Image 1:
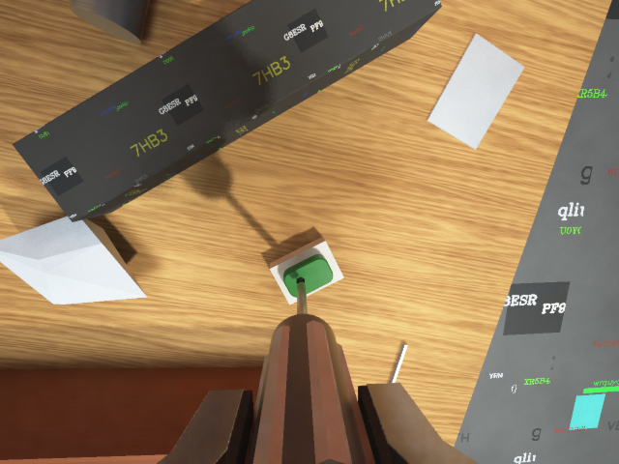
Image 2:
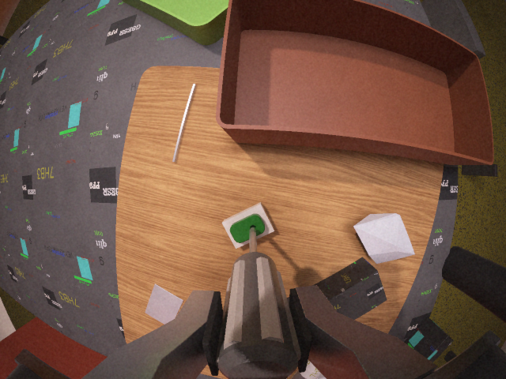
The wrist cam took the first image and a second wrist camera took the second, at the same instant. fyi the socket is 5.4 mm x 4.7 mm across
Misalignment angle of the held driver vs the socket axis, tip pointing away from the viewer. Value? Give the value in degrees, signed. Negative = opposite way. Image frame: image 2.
-3.1

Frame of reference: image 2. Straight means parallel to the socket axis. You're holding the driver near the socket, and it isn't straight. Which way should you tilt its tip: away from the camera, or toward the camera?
away

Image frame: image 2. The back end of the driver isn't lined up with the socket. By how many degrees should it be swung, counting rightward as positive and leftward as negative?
-4.3°
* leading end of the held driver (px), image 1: (301, 285)
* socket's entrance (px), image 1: (300, 281)
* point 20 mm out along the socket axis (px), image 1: (303, 295)
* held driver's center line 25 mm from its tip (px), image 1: (301, 302)
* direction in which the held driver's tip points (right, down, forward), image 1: [-0.01, -0.15, 0.99]
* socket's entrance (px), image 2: (252, 227)
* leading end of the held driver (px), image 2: (252, 229)
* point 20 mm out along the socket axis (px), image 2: (251, 235)
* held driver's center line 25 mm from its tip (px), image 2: (253, 242)
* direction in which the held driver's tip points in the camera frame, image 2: [-0.01, -0.15, 0.99]
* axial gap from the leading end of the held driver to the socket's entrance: 6.3 mm
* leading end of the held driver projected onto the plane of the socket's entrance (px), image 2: (253, 227)
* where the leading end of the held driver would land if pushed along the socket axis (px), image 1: (300, 281)
